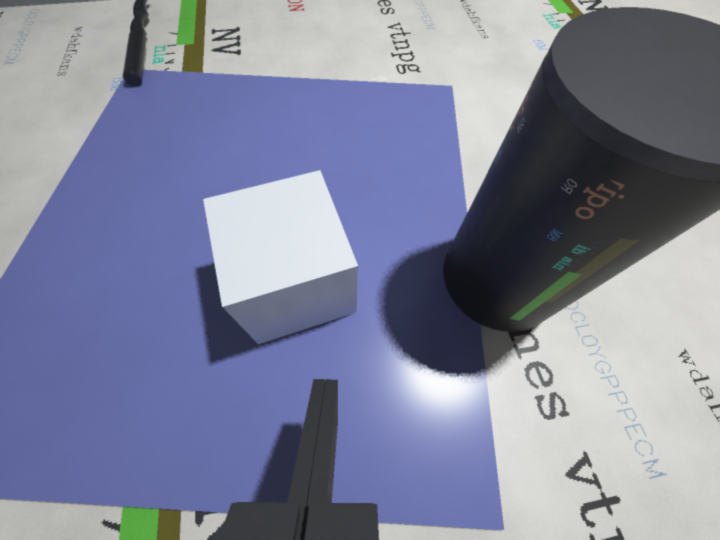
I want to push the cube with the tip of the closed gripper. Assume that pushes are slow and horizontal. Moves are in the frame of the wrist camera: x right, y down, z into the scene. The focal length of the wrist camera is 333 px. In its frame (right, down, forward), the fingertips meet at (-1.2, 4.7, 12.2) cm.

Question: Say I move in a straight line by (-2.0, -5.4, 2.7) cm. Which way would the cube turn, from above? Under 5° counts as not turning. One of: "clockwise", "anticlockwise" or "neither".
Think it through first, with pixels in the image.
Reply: The push goes from (326, 399) to (287, 255).
In the image, it goes mostly up.
The center of mass is at (287, 261). Projected to the push's height, it's at (281, 243).
The push's line passes through the center of mass.
Pushing up, through the center of mass, slides it with almost no turn.
Answer: neither

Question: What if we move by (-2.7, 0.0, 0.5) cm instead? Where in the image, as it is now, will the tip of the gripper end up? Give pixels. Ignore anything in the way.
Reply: (255, 394)

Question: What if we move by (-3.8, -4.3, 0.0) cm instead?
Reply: (220, 280)

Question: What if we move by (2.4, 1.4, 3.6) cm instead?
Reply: (384, 400)

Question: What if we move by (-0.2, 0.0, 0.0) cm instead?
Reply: (321, 399)

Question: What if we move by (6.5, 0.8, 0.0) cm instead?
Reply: (504, 421)

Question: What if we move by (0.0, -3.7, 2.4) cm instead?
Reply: (331, 292)

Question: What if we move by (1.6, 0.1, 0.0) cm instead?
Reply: (370, 400)
